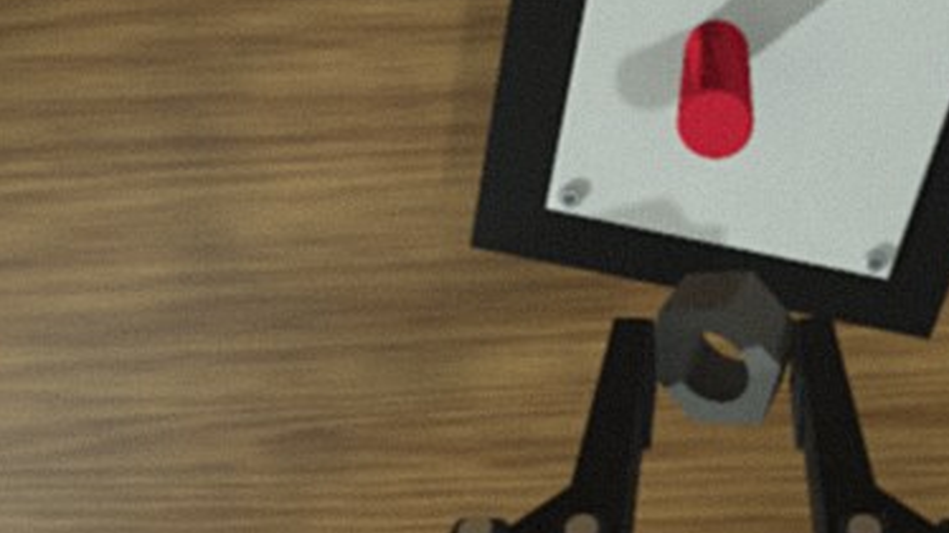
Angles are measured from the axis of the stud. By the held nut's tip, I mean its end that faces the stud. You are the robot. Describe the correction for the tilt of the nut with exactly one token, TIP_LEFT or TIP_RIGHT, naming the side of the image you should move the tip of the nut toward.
TIP_LEFT
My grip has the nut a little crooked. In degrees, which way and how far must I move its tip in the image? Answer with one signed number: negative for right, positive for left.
21°
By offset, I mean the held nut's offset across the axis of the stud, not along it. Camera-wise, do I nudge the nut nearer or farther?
nearer
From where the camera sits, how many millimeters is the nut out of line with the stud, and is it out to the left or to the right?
3.8 mm, to the right
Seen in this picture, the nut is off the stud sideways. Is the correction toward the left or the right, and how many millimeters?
Toward the left, 3.8 mm
